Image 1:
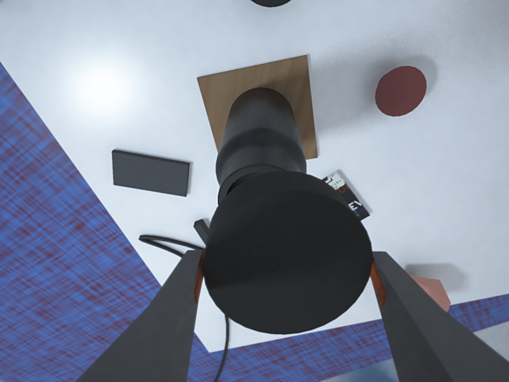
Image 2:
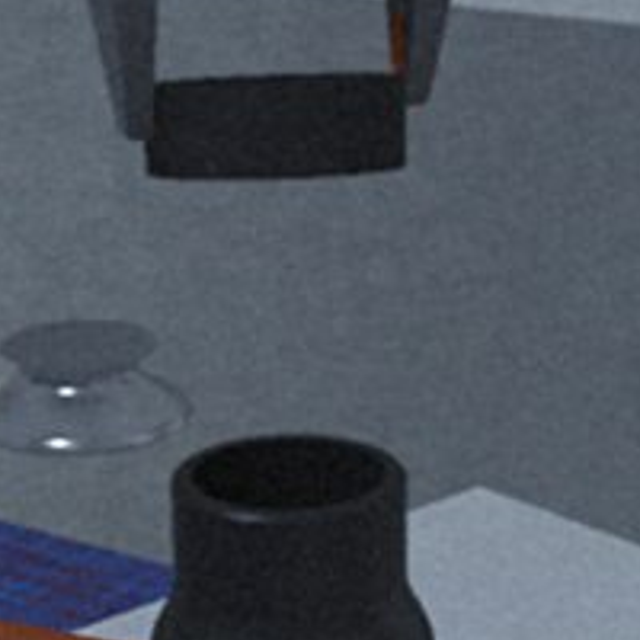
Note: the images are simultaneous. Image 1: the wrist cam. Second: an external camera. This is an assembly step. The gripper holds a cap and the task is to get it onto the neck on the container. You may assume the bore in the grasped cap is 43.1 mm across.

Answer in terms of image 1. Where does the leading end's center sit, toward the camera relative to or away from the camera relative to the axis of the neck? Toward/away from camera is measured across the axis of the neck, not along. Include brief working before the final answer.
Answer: Image 1: leading end at x=281, y=239, neck at x=260, y=203
Image 2: leading end at x=275, y=170, neck at x=288, y=473
Let g be the gap along the axis, d the offset away from image 1's camera, and s the offset to the right in image 1
s ≈ 7.3 mm
In image 1 it looks 11.4 mm out along the axis: 0.56 g + 0.83 d - 0.04 s = 11.4
In image 2 it looks 53.3 mm out along the axis: 0.93 g - 0.33 d + 0.15 s = 53.3
Solving: g = 49.3 mm, d = -19.2 mm
=> toward

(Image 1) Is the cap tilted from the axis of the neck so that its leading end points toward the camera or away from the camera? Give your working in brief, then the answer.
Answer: If it were straight, the cap would be seen about 40° from end-on
It's seen about 31° from end-on
Its tail end leans 40 - 31 = 9° toward the camera, so its leading end points away from the camera
=> away

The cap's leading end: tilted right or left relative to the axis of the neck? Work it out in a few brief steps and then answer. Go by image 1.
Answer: Leading end at x=281, y=239
10 mm back along its center line: x=285, y=257
If it were straight, that would be at x=283, y=262
The difference has a component of 2.5 px right
At about 3.49 px/mm, that's 2.5 / 3.49 = 0.7 mm
Its tail end leans asin(0.7 / 10) = 4° that way, so its leading end points left
=> left
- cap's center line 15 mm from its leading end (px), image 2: x=273, y=83
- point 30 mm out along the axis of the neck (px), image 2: x=285, y=310
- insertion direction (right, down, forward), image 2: [0.04, 0.92, 0.40]
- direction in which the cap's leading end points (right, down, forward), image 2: [0.04, 0.97, 0.22]
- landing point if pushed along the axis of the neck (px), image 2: x=281, y=433
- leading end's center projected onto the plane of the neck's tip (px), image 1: x=275, y=167
